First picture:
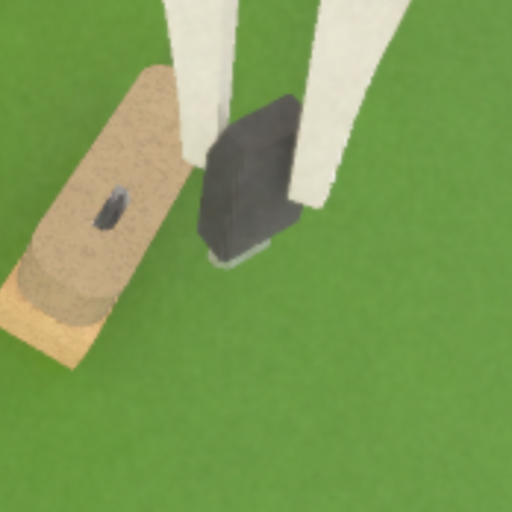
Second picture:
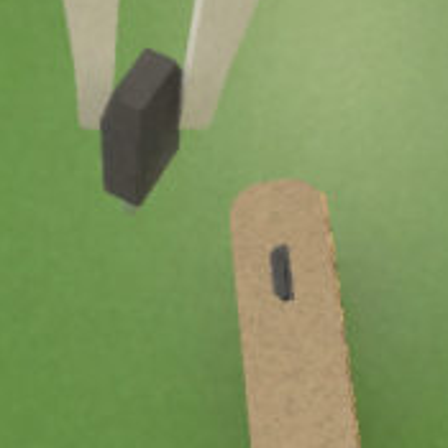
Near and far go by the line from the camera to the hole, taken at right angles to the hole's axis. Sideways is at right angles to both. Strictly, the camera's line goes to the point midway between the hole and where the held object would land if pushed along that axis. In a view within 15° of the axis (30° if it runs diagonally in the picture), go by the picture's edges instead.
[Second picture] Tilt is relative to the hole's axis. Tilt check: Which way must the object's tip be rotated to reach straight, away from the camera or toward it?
The tip must be rotated 2.5° away from the camera.
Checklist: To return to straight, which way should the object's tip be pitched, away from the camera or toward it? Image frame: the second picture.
The tip should be pitched 2.5° away from the camera.
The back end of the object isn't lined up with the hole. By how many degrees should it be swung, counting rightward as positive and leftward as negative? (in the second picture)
-18.1°
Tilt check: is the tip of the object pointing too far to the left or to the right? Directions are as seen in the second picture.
left
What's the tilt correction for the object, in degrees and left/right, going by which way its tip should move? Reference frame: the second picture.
18.1° right
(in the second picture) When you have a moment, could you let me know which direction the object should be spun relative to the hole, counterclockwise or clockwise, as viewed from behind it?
Counterclockwise
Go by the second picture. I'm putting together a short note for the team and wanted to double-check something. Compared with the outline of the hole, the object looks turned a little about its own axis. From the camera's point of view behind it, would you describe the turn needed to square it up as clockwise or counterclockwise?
Counterclockwise
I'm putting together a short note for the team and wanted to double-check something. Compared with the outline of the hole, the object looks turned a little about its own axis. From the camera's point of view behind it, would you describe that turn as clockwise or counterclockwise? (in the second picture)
Clockwise
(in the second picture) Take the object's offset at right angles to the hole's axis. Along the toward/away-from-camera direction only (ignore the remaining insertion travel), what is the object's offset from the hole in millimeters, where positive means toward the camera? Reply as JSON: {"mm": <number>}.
{"mm": -24.1}
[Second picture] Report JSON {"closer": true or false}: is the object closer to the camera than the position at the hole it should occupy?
{"closer": false}
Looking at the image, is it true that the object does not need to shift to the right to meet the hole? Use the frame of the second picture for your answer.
No
